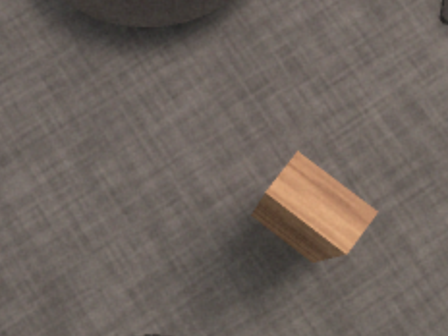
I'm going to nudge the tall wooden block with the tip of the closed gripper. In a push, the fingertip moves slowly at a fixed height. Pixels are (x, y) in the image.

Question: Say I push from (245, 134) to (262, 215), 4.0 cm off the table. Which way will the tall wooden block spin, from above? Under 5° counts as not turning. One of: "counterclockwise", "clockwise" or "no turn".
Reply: counterclockwise
